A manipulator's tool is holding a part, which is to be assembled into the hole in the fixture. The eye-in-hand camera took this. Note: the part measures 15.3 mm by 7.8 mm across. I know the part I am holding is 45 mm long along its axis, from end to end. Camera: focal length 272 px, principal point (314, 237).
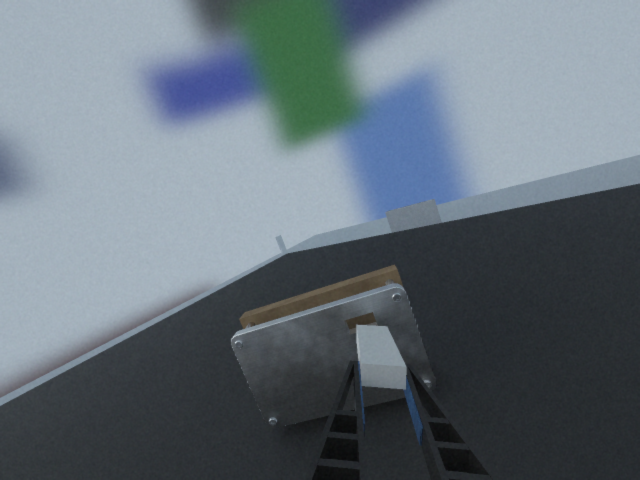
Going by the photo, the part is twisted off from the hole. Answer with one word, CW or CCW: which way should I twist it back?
CCW

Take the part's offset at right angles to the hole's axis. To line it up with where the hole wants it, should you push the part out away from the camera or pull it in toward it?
Pull in

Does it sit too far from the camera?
Yes.

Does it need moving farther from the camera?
No.

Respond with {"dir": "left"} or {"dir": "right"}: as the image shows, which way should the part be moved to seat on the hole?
{"dir": "left"}

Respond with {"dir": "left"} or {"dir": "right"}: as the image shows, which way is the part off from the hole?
{"dir": "right"}

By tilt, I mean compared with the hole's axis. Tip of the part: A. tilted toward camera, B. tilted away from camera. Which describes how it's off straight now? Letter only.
B
